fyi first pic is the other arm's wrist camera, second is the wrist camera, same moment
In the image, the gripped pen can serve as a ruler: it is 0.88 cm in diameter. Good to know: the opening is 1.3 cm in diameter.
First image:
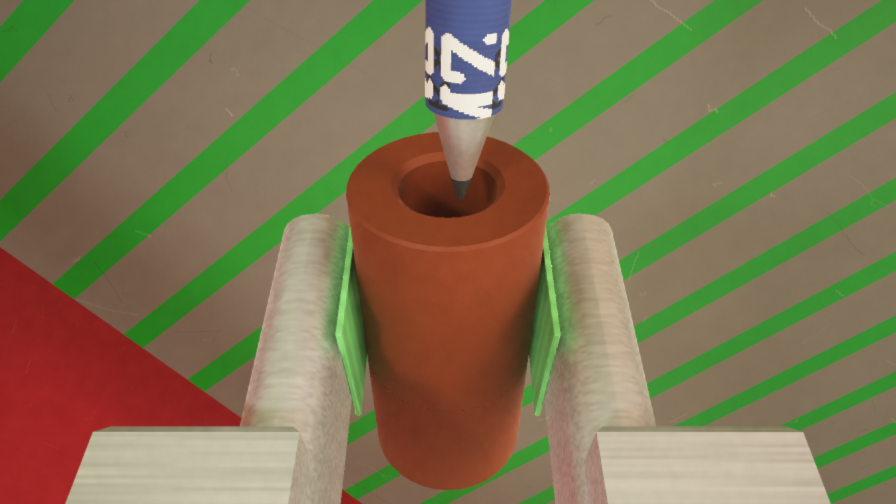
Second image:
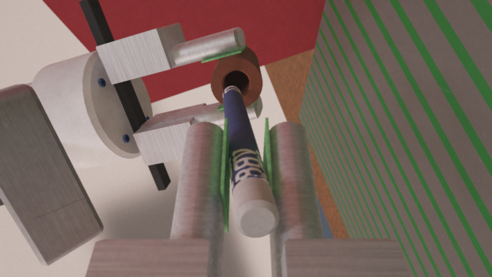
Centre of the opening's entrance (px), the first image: (447, 182)
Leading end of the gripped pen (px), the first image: (460, 197)
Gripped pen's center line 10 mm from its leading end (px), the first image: (463, 123)
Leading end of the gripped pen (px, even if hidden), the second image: (230, 88)
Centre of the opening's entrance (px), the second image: (236, 83)
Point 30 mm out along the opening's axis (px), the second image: (234, 99)
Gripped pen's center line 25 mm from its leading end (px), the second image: (233, 101)
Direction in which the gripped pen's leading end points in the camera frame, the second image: [-0.09, -0.36, 0.93]
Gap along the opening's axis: 0.2 mm
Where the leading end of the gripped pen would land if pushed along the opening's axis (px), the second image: (230, 88)
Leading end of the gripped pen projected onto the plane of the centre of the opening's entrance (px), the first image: (460, 198)
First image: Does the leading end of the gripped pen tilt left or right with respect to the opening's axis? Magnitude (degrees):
1 degree left
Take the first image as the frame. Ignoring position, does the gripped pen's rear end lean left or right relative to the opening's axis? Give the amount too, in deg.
1 degree right
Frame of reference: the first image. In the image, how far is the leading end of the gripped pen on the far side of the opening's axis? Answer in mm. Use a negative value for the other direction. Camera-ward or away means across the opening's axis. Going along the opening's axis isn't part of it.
-3.5
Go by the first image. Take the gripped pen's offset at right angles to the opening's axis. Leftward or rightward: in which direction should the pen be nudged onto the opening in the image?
Leftward
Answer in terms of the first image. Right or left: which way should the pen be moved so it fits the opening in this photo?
left
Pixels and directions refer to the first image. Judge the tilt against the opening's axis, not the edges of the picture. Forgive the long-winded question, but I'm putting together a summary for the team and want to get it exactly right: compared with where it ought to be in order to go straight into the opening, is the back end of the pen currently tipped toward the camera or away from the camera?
Away
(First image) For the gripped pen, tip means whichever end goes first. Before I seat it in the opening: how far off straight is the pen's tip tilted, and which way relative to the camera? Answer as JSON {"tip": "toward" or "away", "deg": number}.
{"tip": "toward", "deg": 5}
